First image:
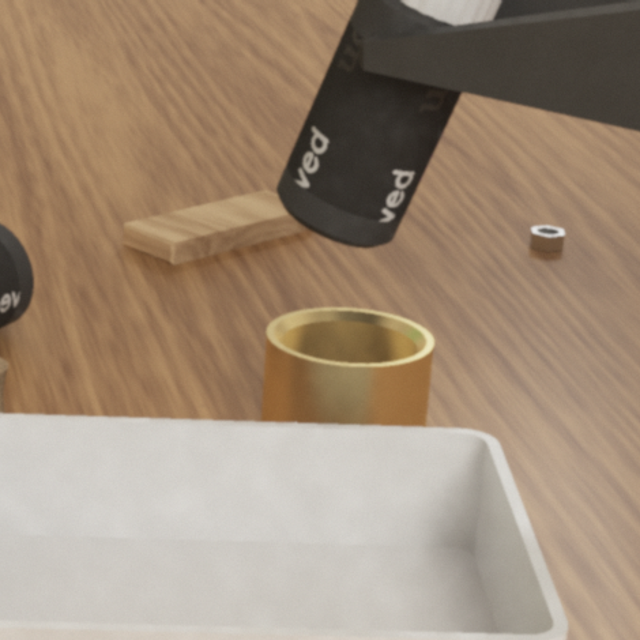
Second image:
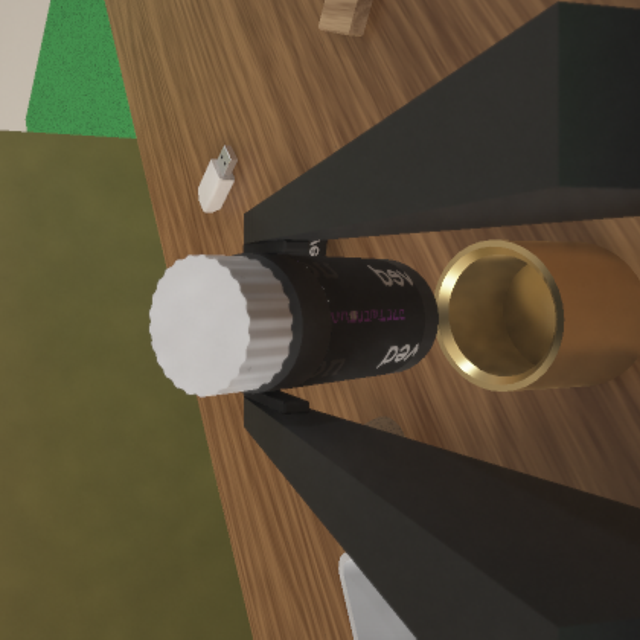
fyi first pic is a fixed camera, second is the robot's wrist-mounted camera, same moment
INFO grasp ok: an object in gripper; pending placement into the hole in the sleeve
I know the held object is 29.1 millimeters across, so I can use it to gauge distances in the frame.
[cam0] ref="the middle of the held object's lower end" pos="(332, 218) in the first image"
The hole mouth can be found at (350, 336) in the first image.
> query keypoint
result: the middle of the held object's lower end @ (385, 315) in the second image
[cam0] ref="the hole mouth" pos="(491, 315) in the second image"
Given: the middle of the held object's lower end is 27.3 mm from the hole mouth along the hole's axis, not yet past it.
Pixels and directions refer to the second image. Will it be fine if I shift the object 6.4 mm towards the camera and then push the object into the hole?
Not yet. Swing the object's back end 19.5 degrees away from the camera, pivoting on its leading end. Then make that move, and guide it straight in.
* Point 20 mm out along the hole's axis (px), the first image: (356, 253)
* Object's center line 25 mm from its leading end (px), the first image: (375, 122)
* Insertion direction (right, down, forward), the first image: [-0.05, 0.91, 0.42]
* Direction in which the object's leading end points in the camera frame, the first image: [-0.37, 0.80, 0.48]
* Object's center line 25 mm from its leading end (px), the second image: (326, 318)
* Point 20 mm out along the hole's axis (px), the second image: (427, 316)
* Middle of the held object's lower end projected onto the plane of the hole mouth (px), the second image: (470, 314)
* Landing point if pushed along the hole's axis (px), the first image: (323, 331)
